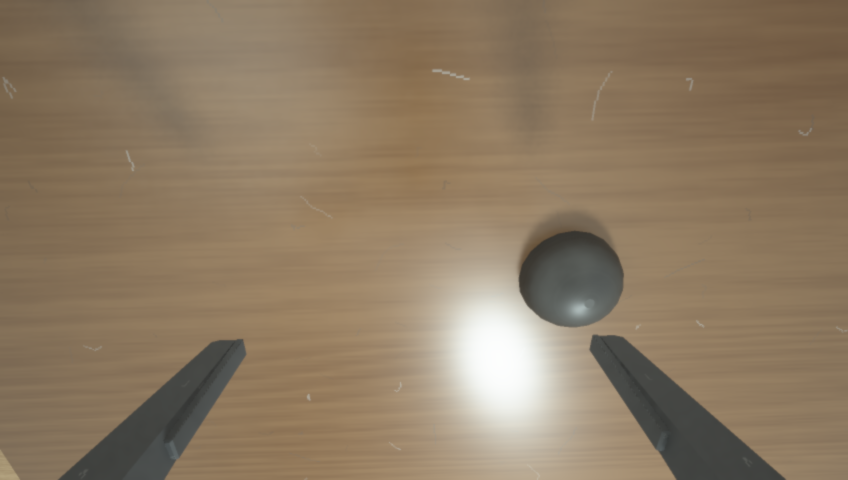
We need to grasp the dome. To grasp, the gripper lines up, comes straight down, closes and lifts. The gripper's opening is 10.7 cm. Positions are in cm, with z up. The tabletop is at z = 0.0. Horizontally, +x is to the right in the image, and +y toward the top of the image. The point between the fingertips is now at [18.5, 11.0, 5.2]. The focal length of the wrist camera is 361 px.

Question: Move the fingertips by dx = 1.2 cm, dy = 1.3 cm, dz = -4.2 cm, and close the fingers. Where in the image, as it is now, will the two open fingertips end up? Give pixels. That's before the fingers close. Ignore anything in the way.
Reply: [314, 251] and [578, 249]

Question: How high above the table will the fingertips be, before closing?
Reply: 1.0 cm

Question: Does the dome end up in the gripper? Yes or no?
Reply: No
